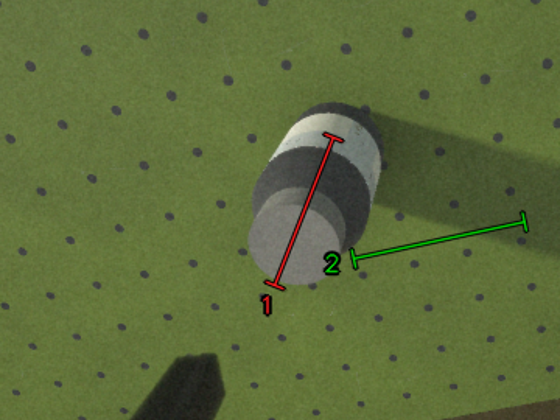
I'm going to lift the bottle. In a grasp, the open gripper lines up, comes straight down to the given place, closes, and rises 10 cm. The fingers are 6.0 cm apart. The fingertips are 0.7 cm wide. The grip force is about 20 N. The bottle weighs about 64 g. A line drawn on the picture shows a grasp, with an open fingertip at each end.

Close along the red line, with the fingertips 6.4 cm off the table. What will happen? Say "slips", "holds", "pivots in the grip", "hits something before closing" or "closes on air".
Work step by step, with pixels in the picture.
Open fingertips: [274, 285] and [333, 137]
Way in: clear.
The fingers overlap it by 2.1 cm from their tips.
Width at the pads: 3.3 cm
Once gripped, the pads press on it about 30° from head-on.
Weight: about 64 g
Center of mass: [320, 185], 0.2 cm horizontally from the middle of where it's gripped
The pads can hold that.
Answer: holds
